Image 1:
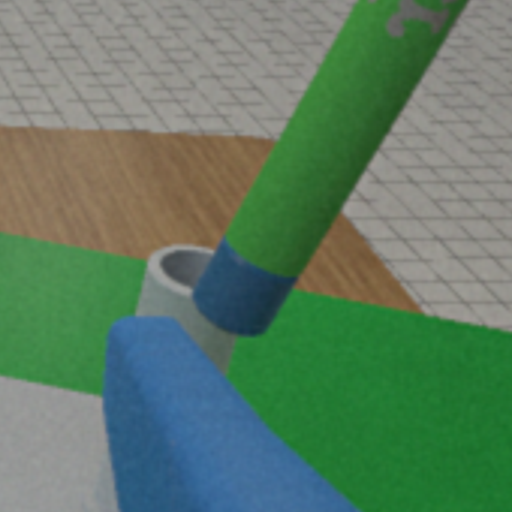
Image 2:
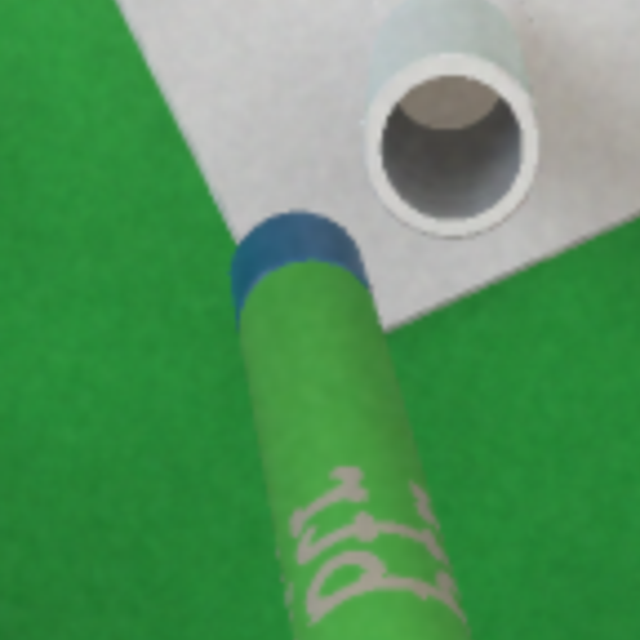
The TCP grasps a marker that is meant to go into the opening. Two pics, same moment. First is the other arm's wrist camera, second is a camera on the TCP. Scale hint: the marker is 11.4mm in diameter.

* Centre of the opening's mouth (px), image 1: (200, 270)
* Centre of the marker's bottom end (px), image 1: (226, 315)
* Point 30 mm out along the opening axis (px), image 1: (248, 85)
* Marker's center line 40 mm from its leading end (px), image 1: (376, 61)
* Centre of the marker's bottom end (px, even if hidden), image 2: (296, 270)
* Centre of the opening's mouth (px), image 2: (451, 148)
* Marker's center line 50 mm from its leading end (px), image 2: (366, 574)
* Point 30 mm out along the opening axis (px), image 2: (456, 223)
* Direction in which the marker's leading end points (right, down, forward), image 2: [-0.15, -0.60, 0.79]
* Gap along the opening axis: 2.7 mm
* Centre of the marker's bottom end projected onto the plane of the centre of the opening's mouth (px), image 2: (297, 263)
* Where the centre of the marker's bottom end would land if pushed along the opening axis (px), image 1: (221, 331)
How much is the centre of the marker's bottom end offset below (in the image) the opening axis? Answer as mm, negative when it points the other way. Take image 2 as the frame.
9.7
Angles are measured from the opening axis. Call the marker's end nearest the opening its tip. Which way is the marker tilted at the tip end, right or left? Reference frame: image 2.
Left
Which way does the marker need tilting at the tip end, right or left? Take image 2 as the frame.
Right
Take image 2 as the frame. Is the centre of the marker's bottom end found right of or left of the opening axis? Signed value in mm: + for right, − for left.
-13.3
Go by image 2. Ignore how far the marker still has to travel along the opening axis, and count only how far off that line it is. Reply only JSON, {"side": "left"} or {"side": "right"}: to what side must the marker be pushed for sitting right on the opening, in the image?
{"side": "right"}
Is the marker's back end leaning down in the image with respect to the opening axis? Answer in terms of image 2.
Yes
